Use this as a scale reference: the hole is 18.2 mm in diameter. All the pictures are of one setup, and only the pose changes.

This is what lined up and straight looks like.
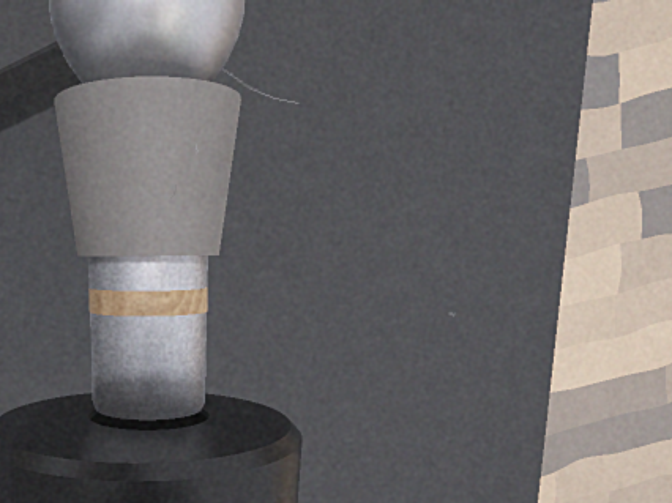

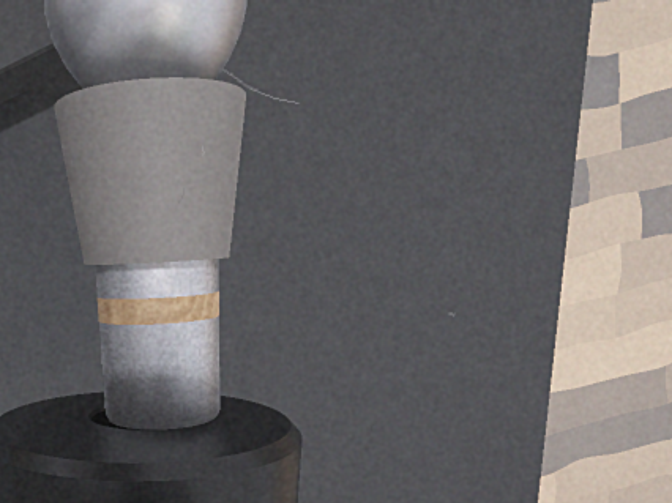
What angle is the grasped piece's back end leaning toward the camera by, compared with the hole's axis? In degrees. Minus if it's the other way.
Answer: 0
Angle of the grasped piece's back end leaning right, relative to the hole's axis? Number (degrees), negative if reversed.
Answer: -3
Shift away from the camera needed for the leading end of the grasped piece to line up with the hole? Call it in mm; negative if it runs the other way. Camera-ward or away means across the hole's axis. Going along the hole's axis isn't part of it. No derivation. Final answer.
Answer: 2.6
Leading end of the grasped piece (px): (163,415)
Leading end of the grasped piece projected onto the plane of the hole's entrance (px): (163,418)

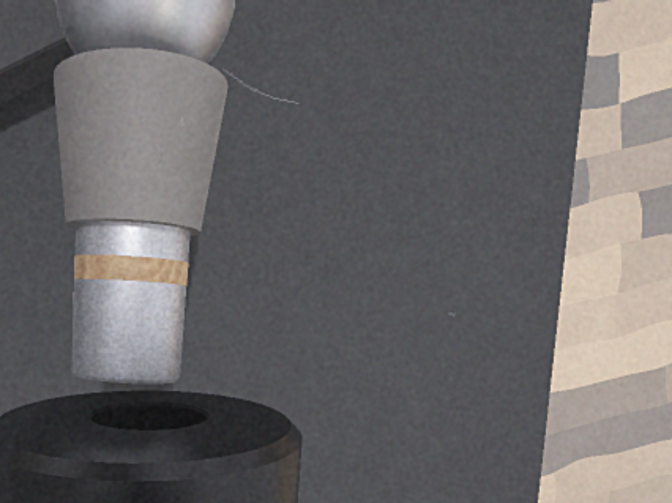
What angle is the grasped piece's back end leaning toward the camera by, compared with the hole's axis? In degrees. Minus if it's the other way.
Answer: -4
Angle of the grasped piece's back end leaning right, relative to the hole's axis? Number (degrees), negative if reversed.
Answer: 4
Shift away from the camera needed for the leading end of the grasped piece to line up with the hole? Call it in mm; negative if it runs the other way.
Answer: -4.5
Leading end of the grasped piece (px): (125,377)
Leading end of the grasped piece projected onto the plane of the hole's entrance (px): (126,408)

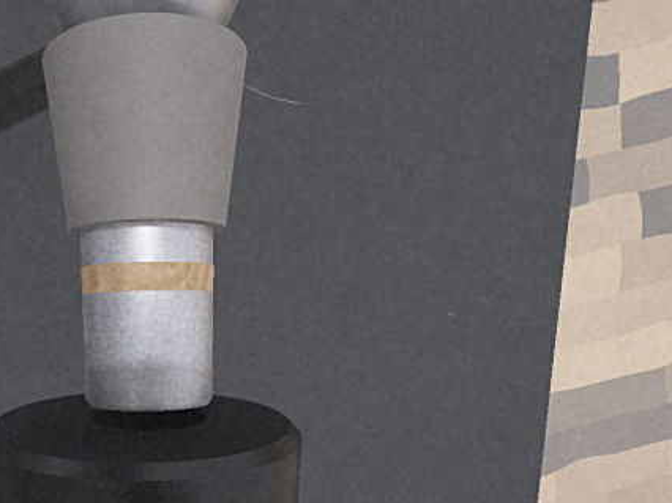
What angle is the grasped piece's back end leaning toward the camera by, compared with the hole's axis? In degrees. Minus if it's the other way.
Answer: -5
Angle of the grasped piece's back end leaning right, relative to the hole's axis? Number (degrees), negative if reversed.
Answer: -1
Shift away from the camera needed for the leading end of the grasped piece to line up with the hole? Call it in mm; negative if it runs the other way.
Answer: 11.2
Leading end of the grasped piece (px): (149,403)
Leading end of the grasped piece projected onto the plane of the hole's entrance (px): (149,433)

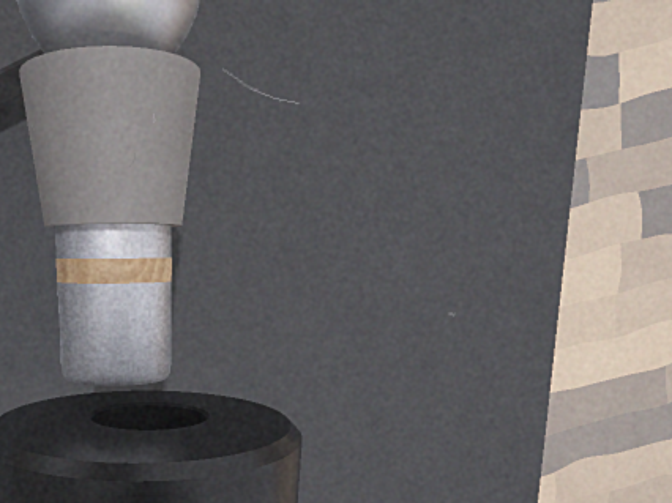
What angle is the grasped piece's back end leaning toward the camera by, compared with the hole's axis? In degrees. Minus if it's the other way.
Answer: 0
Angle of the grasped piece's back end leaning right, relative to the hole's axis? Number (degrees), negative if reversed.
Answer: 0
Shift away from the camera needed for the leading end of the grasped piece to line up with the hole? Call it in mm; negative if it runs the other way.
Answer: -4.3
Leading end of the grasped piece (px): (116,376)
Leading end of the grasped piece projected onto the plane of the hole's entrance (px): (117,409)

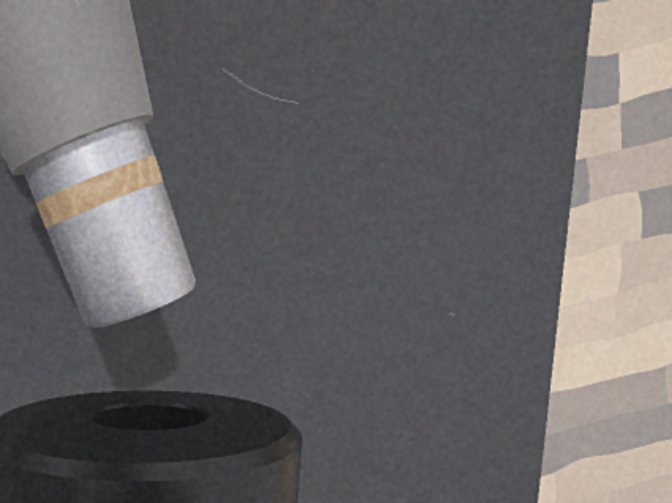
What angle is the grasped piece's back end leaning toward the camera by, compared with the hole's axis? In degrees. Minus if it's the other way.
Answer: 4
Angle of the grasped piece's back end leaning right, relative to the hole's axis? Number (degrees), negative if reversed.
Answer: -20
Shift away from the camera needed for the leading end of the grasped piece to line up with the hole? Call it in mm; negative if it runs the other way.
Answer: 1.4
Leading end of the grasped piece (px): (141,306)
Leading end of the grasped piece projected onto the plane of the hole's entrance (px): (141,417)

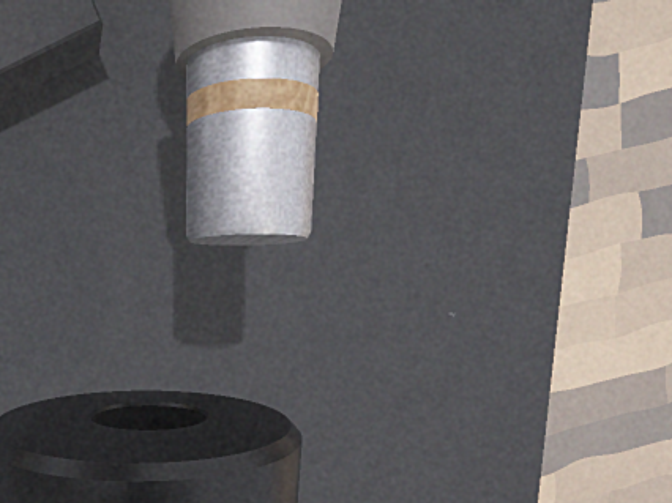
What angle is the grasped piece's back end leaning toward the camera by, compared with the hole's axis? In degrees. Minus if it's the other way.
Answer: -4
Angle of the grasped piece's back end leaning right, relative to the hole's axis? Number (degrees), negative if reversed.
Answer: 0
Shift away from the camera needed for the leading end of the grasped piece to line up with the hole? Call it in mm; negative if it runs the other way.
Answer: 0.9
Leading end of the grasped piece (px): (247,240)
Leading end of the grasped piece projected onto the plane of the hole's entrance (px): (240,417)
